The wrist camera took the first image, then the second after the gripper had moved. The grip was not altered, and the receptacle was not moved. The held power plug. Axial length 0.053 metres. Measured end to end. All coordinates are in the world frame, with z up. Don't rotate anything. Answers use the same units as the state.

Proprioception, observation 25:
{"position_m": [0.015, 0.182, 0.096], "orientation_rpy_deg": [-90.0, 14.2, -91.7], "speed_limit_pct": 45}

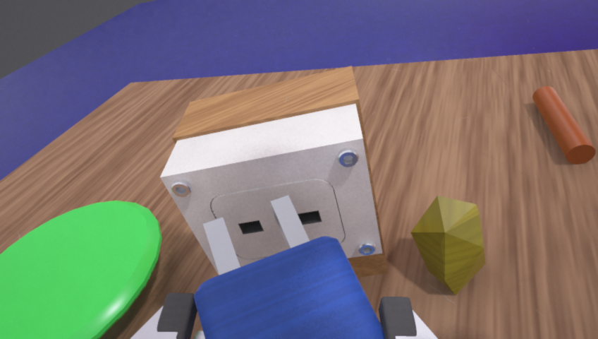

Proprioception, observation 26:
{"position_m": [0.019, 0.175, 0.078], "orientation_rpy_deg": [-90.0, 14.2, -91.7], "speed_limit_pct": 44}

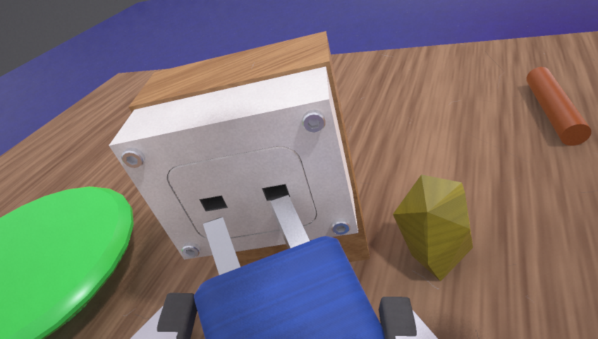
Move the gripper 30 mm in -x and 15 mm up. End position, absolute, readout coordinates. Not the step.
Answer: [-0.011, 0.175, 0.093]
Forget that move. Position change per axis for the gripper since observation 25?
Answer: [0.004, -0.007, -0.018]
